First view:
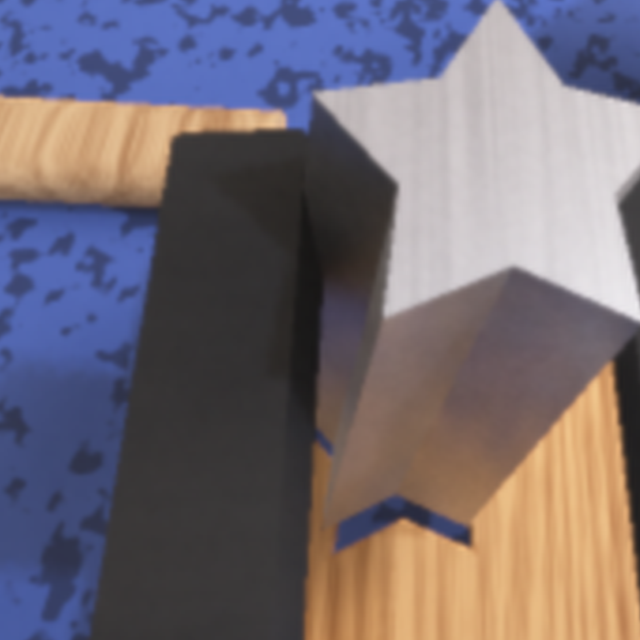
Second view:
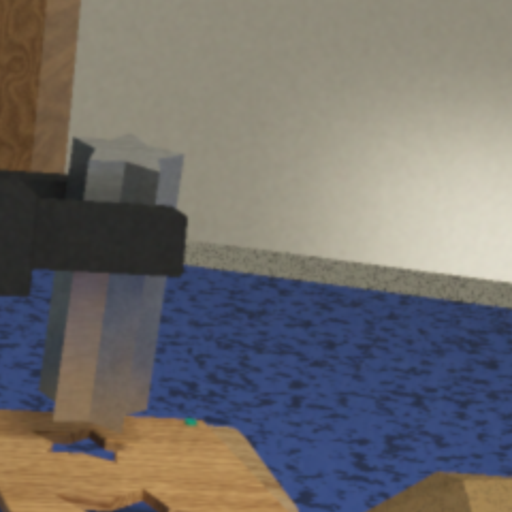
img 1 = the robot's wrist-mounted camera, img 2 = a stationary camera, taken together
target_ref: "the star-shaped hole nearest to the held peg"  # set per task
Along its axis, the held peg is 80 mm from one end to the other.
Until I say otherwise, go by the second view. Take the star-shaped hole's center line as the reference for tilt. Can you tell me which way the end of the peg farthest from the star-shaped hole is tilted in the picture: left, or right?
Right
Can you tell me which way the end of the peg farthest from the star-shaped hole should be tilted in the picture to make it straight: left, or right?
Left
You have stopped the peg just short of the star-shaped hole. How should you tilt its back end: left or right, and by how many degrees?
Left, 2.5°
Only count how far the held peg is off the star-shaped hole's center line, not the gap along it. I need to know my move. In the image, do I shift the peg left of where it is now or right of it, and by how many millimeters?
Left of it, 0.8 mm
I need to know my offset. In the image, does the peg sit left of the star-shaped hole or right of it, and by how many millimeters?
Right of it, 0.8 mm
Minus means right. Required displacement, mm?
0.8 mm
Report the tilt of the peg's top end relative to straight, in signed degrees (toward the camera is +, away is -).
+10.0°
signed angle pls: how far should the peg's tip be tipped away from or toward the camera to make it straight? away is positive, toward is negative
-10.0°
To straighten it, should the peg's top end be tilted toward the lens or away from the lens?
Away from the lens, 10.0 degrees.
